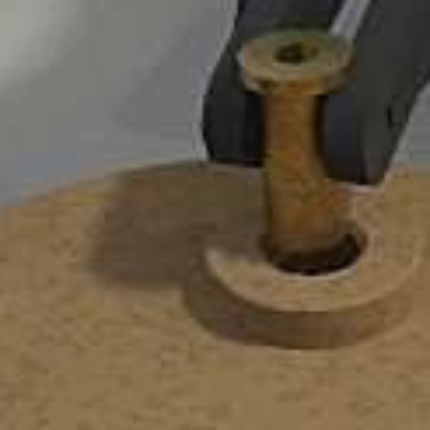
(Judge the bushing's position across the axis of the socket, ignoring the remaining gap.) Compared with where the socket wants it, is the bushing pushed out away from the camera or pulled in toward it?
Pushed out
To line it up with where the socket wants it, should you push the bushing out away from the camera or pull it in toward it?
Pull in
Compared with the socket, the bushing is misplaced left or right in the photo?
Left
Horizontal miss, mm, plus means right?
-0.6 mm
